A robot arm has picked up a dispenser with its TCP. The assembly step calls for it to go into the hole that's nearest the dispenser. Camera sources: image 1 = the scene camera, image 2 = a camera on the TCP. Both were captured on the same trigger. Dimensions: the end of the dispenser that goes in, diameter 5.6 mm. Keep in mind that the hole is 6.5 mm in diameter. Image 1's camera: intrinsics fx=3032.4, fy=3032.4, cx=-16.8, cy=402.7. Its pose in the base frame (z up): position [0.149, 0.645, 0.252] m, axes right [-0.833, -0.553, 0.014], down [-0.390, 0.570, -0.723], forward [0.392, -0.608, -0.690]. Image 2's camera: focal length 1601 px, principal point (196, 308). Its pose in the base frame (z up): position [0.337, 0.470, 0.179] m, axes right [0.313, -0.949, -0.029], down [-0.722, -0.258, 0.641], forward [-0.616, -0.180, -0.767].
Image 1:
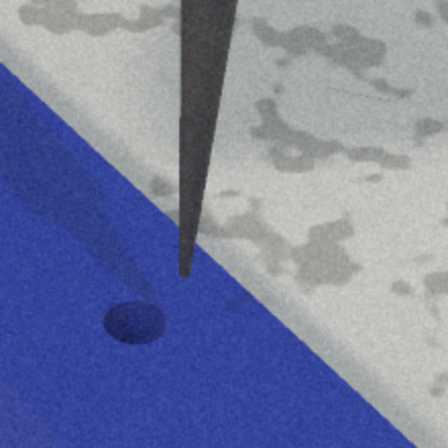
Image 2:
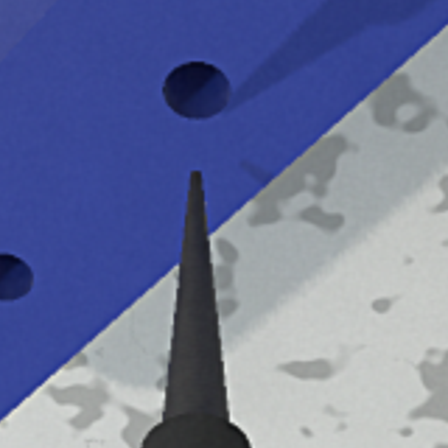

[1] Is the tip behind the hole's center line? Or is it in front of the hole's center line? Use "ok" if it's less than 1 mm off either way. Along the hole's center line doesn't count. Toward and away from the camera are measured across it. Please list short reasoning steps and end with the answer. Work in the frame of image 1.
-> Image 1: tip at (184, 274), hole at (135, 322)
Image 2: tip at (196, 175), hole at (196, 91)
Let g be the gap along the axis, d the offset away from image 1's camera, and s the offset to the right in image 1
s ≈ 4.5 mm
In image 1 it looks 5.0 mm out along the axis: 0.74 g + 0.67 d - 0.01 s = 5.0
In image 2 it looks 0.3 mm across the axis (right is positive): 0.98 d + 0.22 s = 0.3
Solving: g = 7.5 mm, d = -0.7 mm
So: ok

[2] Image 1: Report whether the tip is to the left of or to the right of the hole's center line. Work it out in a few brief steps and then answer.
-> Tip at (184, 274), hole at (135, 322)
Gap along the axis ≈ 7.4 mm
Pushed straight in, it lands at (180, 330)
Its miss has a component of 45.2 px to the right
Scale that way ≈ 10.01 px/mm
Offset = 45.2 / 10.01 = 4.5 mm
So: right

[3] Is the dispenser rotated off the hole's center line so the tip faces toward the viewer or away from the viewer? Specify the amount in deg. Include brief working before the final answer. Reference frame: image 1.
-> If it were straight, the dispenser would be seen about 49° from end-on
It's seen about 51° from end-on
Its rear end leans 51 - 49 = 2° away from the viewer, so its tip points toward the viewer
So: toward, 2 deg
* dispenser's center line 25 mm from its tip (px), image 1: (203, 66)
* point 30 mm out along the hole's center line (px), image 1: (150, 84)
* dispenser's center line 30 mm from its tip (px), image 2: (196, 394)
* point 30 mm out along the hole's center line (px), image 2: (186, 290)
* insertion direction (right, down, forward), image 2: [0.03, -0.64, 0.77]
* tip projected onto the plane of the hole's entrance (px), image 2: (198, 131)

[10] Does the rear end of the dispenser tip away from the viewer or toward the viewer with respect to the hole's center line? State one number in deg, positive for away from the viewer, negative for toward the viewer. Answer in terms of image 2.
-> 0

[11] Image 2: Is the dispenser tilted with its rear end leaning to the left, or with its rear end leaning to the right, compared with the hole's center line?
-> right

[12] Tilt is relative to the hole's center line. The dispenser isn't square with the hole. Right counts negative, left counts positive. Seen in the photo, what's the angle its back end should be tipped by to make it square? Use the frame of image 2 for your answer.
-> 2°
